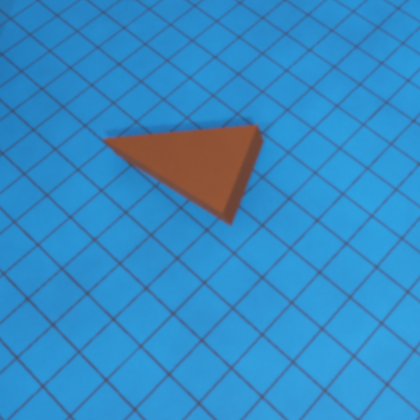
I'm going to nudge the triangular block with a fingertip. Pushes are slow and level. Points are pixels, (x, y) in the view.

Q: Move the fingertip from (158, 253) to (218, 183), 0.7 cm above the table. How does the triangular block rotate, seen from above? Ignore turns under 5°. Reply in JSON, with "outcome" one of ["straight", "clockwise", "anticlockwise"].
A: {"outcome": "anticlockwise"}
